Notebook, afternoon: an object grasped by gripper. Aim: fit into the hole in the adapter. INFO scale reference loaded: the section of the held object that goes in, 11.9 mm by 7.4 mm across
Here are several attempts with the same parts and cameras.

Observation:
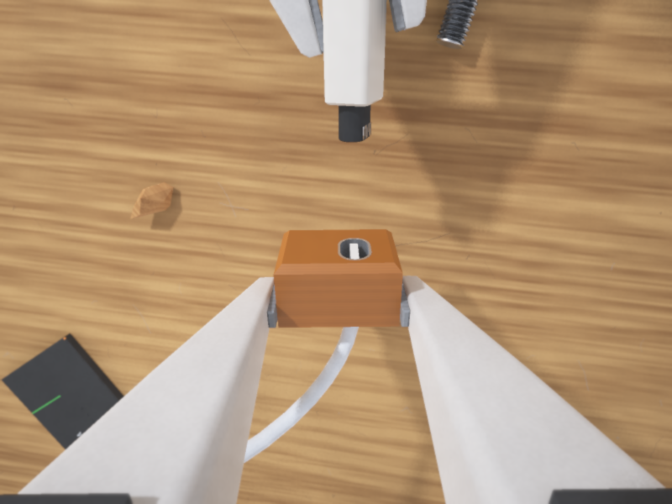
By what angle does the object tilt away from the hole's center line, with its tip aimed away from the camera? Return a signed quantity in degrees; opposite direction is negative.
0

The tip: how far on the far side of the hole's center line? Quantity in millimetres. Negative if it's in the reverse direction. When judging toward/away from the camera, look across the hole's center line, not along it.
14

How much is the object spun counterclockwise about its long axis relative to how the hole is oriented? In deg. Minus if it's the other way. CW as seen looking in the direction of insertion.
-21

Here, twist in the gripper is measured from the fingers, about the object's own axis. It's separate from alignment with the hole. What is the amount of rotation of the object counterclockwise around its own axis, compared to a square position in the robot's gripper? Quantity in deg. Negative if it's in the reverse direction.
-22

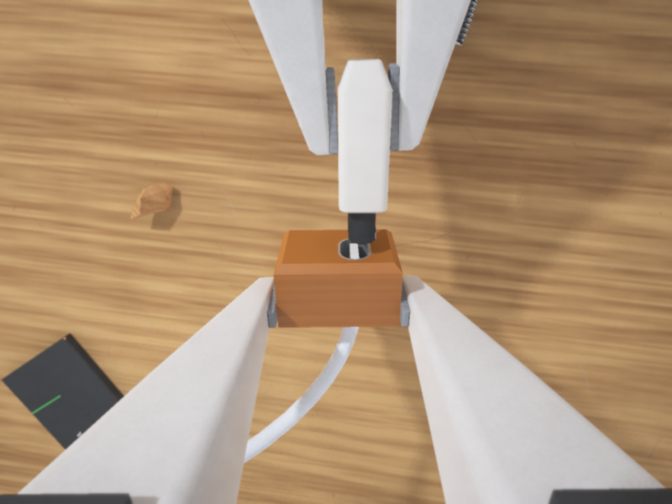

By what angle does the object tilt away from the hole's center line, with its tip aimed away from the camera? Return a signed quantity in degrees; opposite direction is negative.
-1

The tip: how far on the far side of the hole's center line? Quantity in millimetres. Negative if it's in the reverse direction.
0

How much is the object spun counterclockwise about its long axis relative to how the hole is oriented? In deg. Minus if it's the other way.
0

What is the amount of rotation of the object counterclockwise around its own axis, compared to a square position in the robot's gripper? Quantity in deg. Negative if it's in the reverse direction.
0

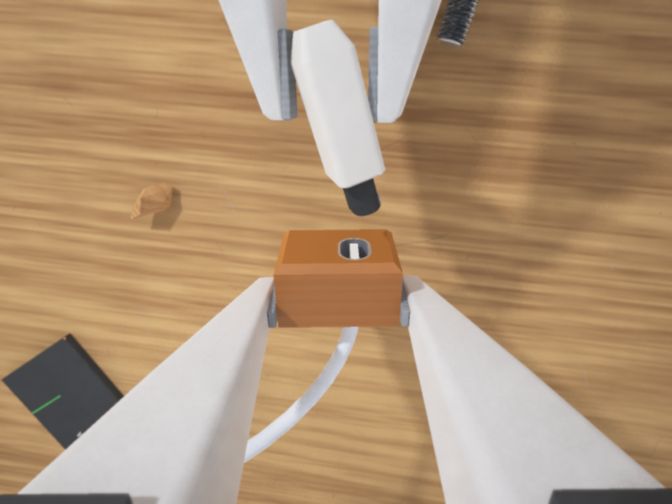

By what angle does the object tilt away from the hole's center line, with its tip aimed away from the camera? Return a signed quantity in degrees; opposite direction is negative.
4

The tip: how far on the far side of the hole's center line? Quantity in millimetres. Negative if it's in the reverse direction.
0

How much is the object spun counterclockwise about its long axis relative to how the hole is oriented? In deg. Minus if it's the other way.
16

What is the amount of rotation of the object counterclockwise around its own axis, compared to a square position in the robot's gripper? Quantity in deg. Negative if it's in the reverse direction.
31

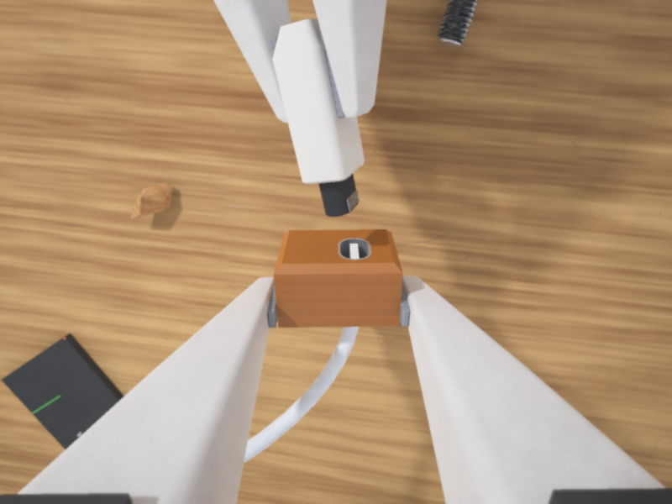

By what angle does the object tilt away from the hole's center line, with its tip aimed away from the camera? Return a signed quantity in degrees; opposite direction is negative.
-3

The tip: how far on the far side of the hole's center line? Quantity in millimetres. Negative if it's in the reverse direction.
-1

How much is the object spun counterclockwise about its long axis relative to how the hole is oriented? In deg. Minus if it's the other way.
-23

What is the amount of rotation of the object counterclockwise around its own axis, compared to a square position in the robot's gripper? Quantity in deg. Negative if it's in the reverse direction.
22

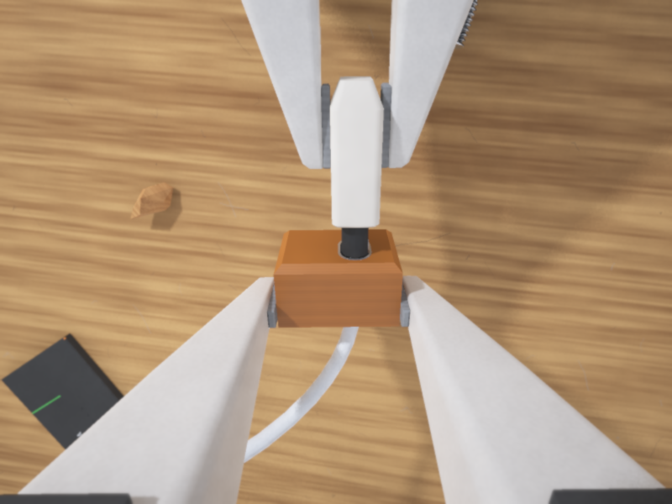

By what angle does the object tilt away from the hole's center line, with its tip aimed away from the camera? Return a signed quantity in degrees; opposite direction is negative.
0

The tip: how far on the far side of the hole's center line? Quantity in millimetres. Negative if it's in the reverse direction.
0

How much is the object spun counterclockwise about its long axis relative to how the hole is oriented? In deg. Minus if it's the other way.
0

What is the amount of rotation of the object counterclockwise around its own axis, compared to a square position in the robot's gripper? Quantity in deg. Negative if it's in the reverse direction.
0

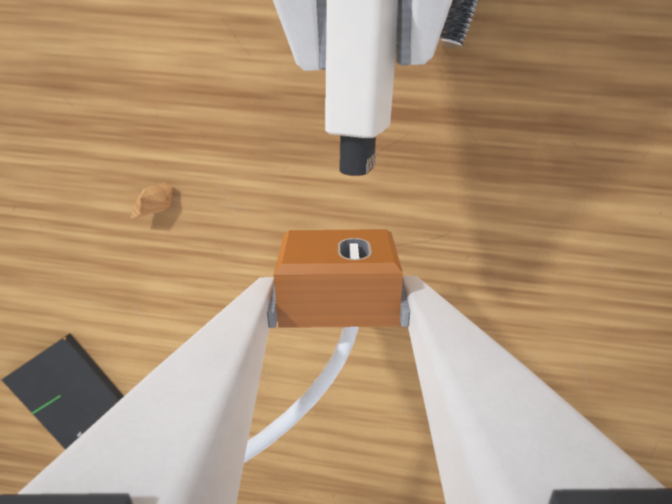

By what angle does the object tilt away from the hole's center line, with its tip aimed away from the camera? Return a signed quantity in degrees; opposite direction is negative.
0

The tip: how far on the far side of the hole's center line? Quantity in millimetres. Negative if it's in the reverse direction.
-2

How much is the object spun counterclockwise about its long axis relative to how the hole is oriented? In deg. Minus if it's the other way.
-21

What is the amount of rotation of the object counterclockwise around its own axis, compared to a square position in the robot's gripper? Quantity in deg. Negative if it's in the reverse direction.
-25

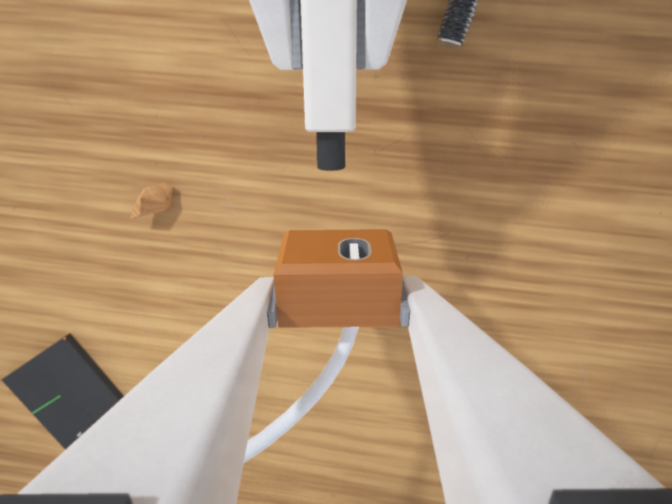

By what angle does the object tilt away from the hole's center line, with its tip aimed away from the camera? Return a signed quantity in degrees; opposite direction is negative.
-5

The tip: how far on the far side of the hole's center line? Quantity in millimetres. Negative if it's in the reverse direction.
3

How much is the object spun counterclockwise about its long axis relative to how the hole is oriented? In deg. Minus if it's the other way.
0

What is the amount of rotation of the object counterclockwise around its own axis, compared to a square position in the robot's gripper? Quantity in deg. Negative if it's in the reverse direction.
8
